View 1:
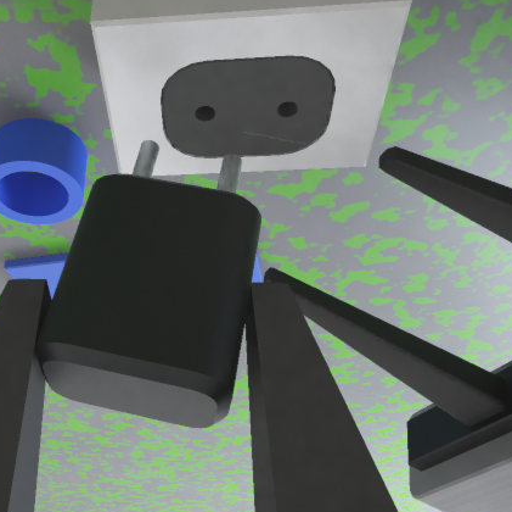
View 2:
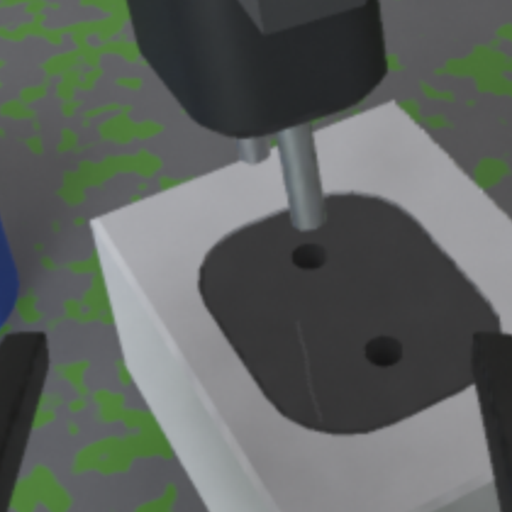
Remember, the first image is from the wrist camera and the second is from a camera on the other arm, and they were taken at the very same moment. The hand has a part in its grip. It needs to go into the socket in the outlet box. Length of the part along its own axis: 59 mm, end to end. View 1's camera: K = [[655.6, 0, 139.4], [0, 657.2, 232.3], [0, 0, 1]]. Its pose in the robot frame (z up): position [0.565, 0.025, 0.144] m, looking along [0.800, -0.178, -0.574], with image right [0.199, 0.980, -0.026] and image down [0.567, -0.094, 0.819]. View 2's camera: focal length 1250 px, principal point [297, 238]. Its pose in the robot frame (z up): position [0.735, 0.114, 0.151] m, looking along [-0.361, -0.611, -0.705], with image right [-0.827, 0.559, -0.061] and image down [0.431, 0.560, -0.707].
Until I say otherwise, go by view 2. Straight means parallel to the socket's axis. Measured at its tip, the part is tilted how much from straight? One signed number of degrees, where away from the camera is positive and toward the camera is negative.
-11°

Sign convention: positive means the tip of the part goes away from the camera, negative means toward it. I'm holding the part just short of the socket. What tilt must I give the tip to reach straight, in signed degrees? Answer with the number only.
11

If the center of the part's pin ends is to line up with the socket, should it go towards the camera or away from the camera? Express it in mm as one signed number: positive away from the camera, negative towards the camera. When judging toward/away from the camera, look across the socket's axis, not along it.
-10.9

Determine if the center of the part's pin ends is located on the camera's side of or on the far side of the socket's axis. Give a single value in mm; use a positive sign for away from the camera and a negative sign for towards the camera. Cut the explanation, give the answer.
+10.9

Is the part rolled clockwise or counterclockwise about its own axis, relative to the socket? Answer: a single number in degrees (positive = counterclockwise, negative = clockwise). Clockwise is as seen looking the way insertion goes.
-5

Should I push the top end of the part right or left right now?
Right

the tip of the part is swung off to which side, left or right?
right
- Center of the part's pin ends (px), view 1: [191, 152]
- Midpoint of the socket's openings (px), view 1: [246, 111]
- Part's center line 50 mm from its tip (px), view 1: [140, 350]
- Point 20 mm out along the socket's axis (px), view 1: [252, 177]
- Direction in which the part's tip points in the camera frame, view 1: [0.23, -0.80, 0.55]
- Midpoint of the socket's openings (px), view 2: [345, 301]
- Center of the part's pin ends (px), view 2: [281, 188]
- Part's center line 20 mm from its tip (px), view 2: [254, 47]
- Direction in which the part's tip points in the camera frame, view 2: [0.15, 0.82, 0.55]
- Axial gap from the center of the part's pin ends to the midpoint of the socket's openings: 10.3 mm
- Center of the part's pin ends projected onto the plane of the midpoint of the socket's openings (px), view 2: [286, 245]
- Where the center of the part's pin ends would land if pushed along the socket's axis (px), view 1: [190, 119]
